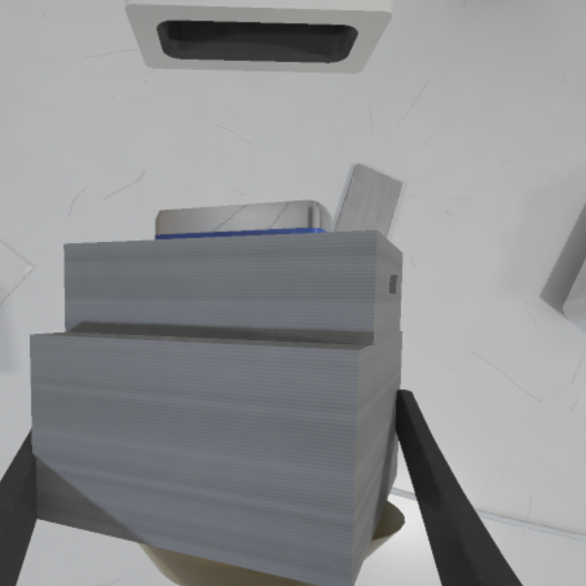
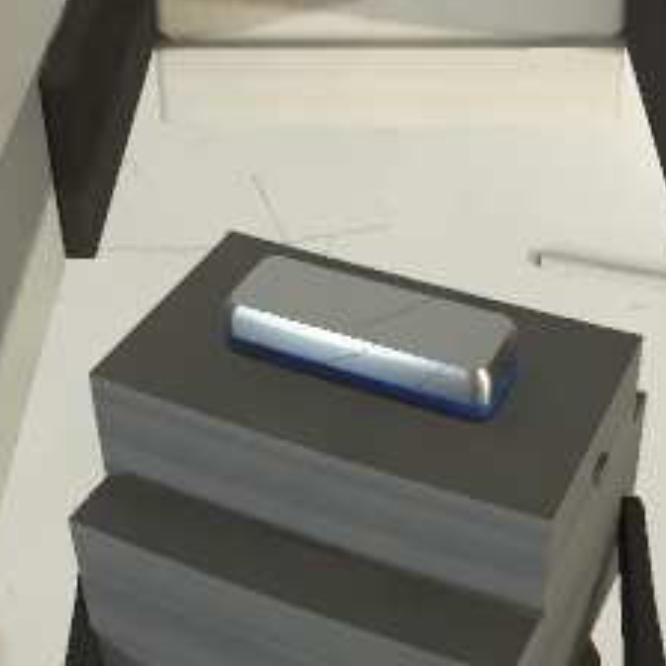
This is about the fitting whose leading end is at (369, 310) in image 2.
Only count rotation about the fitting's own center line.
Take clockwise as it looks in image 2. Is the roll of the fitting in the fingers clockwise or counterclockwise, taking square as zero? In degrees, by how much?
Clockwise, 25°
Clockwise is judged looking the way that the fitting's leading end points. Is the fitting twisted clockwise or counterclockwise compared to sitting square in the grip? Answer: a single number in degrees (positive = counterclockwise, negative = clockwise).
25
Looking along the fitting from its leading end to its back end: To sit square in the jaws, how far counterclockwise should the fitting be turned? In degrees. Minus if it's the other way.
25
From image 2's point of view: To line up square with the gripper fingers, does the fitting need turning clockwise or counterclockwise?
Counterclockwise
